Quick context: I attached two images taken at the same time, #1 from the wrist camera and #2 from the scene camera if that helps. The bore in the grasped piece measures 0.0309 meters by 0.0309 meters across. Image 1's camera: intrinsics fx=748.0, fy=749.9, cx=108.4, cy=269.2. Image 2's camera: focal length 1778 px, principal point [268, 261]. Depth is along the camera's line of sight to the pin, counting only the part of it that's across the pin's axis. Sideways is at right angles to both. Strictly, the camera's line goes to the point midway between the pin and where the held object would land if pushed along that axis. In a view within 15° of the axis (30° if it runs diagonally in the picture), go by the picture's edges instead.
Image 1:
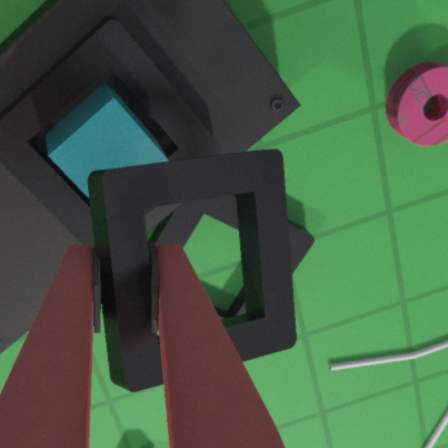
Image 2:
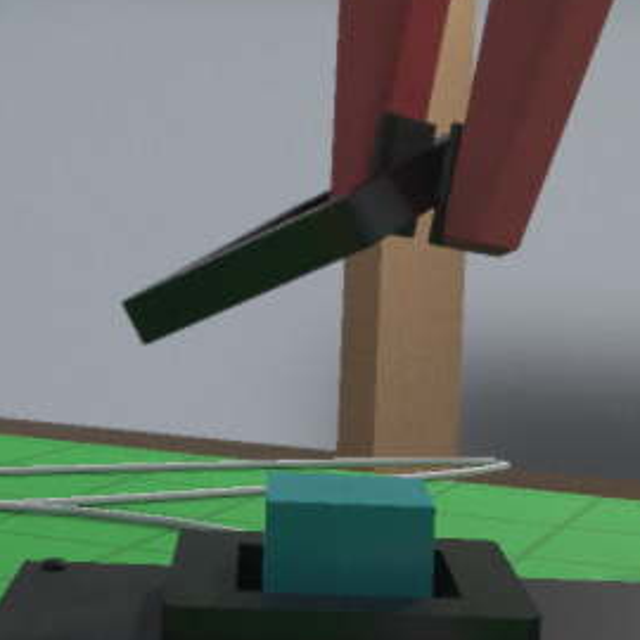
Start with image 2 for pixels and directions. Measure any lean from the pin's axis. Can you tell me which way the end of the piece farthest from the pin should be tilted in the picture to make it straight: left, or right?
Right
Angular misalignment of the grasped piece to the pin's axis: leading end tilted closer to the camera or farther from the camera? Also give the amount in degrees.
farther, 2°
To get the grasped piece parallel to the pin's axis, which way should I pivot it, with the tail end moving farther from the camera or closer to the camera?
farther
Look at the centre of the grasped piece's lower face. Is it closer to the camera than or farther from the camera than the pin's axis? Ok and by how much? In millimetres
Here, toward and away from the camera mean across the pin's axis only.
farther, 22 mm
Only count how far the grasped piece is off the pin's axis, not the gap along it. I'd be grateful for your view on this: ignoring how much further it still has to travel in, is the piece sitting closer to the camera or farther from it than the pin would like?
farther
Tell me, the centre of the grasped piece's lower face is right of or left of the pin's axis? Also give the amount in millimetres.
left, 2 mm
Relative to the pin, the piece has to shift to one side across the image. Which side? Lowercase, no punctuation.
right
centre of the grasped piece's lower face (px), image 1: [189, 263]
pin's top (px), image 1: [109, 158]
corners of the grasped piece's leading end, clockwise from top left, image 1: [85, 171], [262, 149], [277, 341], [110, 387]
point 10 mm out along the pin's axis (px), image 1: [113, 170]
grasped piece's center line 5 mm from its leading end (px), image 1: [201, 265]
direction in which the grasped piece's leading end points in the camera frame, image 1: [-0.46, -0.08, 0.88]
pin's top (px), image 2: [347, 488]
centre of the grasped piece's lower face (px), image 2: [340, 245]
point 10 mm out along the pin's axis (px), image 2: [350, 419]
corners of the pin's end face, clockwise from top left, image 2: [266, 472], [421, 477], [435, 506], [266, 500]
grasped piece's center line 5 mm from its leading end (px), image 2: [325, 216]
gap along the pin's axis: 34 mm
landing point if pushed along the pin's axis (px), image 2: [331, 463]
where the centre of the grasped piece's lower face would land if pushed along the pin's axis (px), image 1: [163, 210]
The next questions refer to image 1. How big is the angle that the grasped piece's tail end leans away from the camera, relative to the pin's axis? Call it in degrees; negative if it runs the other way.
-10
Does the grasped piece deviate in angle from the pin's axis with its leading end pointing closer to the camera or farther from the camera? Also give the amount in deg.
farther, 10°
